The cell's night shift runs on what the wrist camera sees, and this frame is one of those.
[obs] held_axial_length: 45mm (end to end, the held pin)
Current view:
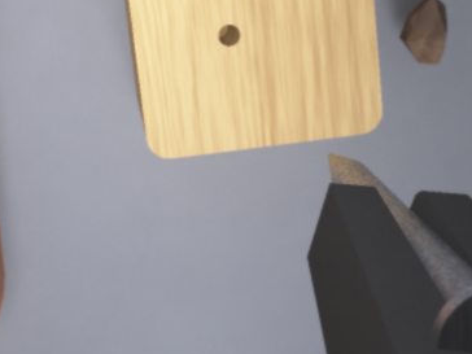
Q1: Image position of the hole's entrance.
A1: (229, 35)
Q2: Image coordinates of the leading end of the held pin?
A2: (330, 155)
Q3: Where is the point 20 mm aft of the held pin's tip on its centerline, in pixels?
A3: (383, 213)
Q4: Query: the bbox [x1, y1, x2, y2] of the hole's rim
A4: [218, 24, 240, 46]
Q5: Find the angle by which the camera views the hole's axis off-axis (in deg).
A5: 17
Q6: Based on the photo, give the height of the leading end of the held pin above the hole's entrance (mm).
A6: 61.7
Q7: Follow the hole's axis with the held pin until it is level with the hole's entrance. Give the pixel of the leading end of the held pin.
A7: (238, 71)
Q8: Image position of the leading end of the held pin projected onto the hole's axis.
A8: (316, 95)
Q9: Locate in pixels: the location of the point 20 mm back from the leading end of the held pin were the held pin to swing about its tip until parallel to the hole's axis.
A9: (393, 213)
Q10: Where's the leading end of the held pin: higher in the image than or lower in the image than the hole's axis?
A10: lower
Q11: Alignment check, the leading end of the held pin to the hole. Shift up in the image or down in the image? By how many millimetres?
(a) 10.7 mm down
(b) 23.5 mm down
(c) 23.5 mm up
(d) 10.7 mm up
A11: d
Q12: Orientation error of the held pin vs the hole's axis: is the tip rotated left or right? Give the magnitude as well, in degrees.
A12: 4° right
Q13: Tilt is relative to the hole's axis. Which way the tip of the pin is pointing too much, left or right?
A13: It points too much to the right.
